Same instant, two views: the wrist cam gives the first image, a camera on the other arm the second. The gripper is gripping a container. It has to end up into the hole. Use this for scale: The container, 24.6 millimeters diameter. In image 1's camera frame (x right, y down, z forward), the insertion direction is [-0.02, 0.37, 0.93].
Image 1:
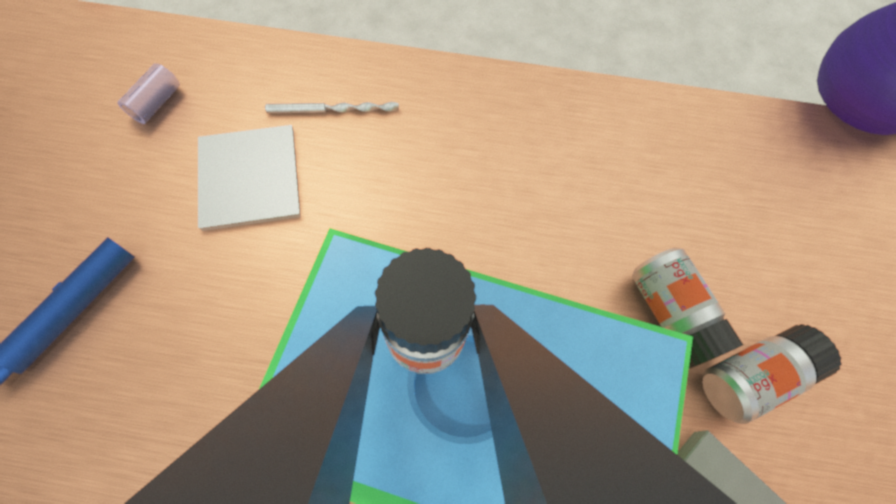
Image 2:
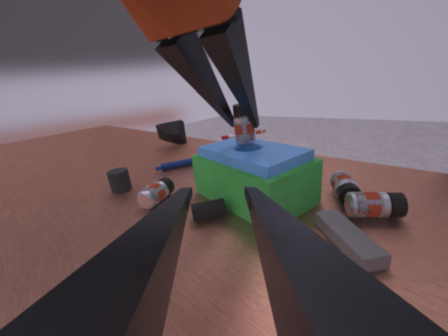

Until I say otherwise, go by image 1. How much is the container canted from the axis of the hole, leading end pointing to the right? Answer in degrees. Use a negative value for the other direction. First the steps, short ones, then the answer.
Leading end at x=425, y=335
30 mm back along its center line: x=425, y=312
If it were straight, that would be at x=425, y=308
The difference has a component of 0.3 px to the right
At about 3.83 px/mm, that's 0.3 / 3.83 = 0.1 mm
Its top leans asin(0.1 / 30) = 0° that way
Answer: 0

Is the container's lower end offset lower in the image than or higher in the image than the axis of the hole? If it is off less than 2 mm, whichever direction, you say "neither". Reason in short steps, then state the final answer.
Leading end at x=425, y=335, hole at x=464, y=383
Gap along the axis ≈ 0.5 mm
Pushed straight in, it lands at x=425, y=336
Its miss has a component of 47.0 px toward the top of the picture
Scale that way ≈ 3.2 px/mm
Offset = 47.0 / 3.2 = 14.7 mm
Answer: higher

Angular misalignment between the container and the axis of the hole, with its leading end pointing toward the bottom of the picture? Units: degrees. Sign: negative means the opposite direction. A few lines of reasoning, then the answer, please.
Leading end at x=425, y=335
30 mm back along its center line: x=425, y=312
If it were straight, that would be at x=425, y=308
The difference has a component of 4.1 px toward the bottom of the picture
At about 3.69 px/mm, that's 4.1 / 3.69 = 1.1 mm
Its top leans asin(1.1 / 30) = 2° that way, so its leading end points toward the top of the picture
Answer: -2
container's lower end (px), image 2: x=245, y=143
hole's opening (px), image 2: x=248, y=147
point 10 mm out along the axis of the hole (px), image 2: x=247, y=139
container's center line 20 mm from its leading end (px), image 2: x=244, y=127
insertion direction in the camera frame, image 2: [0.09, 0.94, 0.34]
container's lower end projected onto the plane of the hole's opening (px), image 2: x=245, y=143
